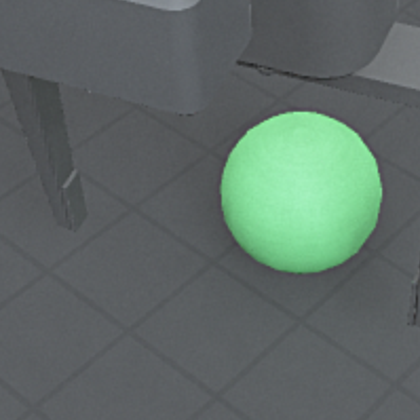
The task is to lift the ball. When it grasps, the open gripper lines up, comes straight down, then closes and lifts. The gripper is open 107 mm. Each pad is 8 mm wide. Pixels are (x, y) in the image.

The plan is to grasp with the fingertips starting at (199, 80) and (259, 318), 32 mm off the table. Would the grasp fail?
Yes.
